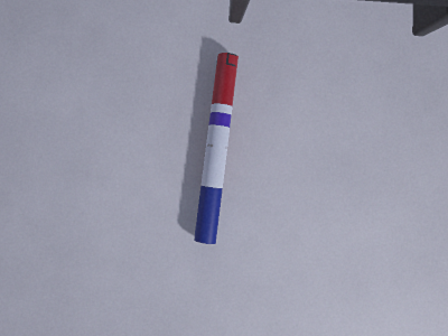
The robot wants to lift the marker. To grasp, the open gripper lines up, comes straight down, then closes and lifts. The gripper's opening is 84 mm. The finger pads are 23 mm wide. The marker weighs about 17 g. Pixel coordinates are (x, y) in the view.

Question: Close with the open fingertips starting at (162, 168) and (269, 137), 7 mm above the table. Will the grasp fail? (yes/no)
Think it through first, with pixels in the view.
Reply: Way in: clear.
The fingers overlap it by 9 mm from their tips.
Width at the pads: 25 mm
Once gripped, the pads press on it head-on.
Weight: about 17 g
Center of mass: (216, 147), 5 mm horizontally from the middle of where it's gripped
The pads can hold that.
Answer: no
